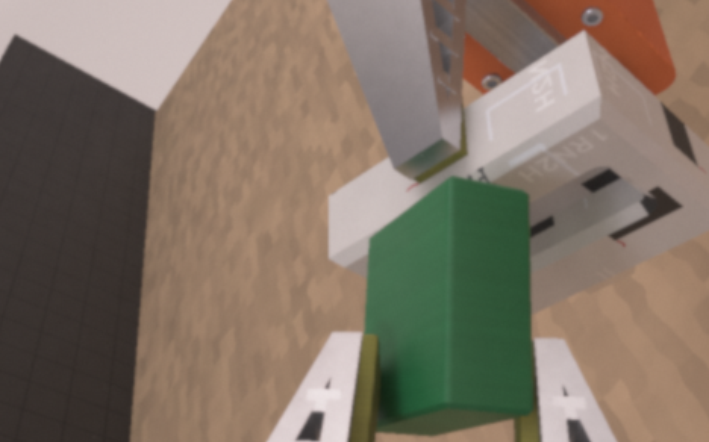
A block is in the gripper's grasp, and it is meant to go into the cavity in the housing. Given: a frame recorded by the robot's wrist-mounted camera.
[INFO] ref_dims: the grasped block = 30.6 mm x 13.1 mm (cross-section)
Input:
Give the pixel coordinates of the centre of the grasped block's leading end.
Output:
[443, 214]

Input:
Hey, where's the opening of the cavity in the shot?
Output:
[550, 230]

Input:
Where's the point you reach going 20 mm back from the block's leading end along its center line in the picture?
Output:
[440, 344]

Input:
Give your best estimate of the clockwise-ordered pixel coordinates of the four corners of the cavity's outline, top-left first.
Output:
[454, 252], [603, 171], [649, 206], [504, 280]

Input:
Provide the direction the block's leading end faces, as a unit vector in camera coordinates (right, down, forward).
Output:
[0.01, -0.92, 0.38]

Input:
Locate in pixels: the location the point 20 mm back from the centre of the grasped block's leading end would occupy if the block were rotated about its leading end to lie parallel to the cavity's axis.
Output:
[454, 331]

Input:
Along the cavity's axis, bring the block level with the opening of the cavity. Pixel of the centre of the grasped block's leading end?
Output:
[440, 180]

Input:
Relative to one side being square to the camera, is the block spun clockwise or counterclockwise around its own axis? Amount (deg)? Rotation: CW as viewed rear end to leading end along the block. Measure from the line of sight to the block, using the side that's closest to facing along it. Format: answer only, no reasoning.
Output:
25° clockwise

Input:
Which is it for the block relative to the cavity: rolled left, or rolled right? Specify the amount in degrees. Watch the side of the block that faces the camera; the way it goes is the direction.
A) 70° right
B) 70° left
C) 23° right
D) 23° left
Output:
D

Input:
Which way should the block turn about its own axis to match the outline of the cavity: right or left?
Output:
Right

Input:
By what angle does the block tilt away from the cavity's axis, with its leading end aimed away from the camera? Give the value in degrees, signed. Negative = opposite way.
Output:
-15

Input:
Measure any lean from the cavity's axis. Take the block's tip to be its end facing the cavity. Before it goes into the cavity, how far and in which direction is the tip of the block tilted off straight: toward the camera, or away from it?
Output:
15° toward the camera

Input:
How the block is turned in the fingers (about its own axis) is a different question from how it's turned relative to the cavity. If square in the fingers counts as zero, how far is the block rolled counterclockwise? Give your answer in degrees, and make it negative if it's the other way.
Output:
-26

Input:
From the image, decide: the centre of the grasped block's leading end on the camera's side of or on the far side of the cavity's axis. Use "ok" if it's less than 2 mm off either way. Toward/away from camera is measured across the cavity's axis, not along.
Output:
Camera's side

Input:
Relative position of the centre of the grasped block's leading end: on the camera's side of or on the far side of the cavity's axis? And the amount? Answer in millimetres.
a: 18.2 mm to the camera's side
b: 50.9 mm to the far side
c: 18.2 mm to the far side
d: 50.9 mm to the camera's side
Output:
a

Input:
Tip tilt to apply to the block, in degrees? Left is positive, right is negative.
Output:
+7°

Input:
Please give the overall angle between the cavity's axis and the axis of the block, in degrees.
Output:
16
